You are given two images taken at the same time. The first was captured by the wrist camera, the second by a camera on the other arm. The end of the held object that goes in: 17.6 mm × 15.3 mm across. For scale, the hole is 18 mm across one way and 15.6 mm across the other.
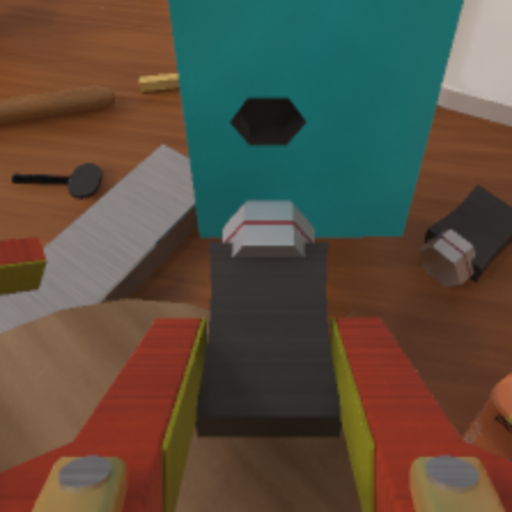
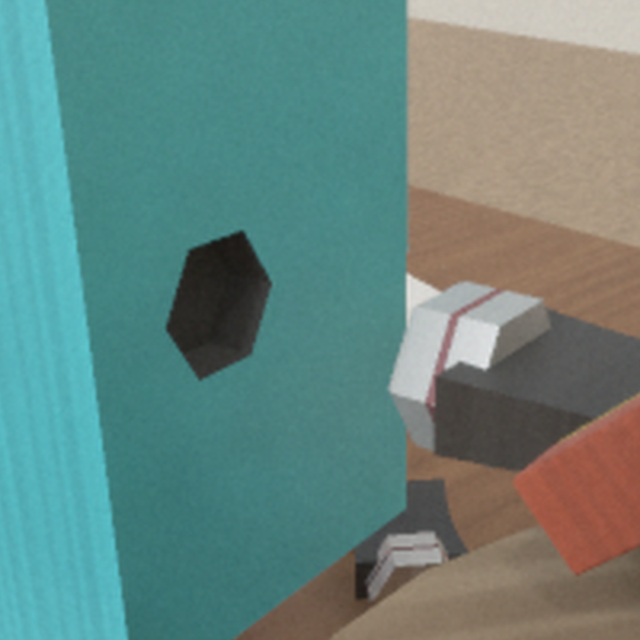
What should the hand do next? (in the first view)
It's lined up and straight, so slide it straight in.
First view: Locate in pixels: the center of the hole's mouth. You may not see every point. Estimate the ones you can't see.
[268, 122]
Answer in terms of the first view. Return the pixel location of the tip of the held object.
[268, 224]
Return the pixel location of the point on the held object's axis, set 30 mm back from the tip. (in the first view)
[268, 380]
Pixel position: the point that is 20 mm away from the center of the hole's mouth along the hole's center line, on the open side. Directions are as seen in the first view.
[268, 189]
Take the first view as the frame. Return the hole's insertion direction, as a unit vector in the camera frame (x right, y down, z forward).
[0.00, -0.68, 0.74]
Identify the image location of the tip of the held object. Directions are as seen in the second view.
[434, 361]
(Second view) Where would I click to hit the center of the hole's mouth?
[221, 305]
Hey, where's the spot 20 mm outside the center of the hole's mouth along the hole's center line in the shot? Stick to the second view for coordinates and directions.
[364, 343]
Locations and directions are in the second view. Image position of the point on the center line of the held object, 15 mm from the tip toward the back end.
[563, 396]
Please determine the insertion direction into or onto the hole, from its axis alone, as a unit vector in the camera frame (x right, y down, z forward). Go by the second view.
[-0.86, -0.25, 0.44]
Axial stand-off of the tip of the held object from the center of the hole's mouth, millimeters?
28.9 mm
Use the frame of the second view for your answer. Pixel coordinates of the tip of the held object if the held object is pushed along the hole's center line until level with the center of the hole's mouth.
[221, 305]
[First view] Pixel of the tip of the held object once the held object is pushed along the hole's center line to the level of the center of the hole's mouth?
[268, 122]
